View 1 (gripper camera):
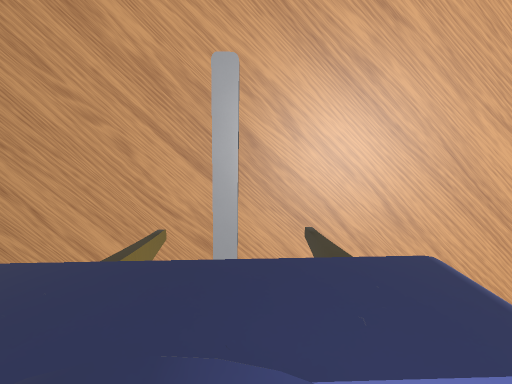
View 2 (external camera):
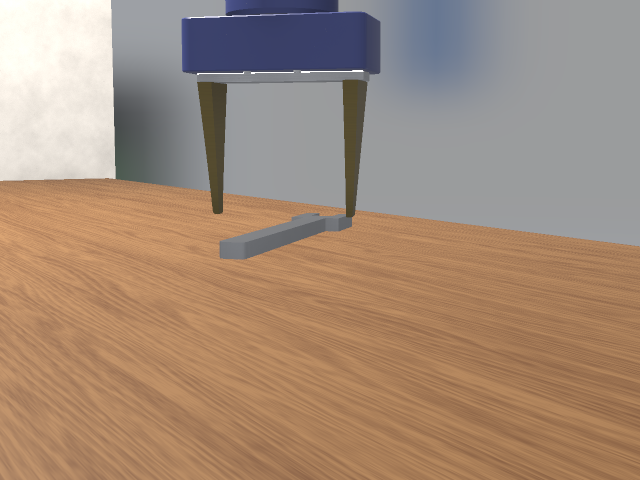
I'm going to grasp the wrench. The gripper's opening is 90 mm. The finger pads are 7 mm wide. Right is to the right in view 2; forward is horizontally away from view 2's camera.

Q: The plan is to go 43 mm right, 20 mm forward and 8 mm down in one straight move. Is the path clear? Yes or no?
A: Yes
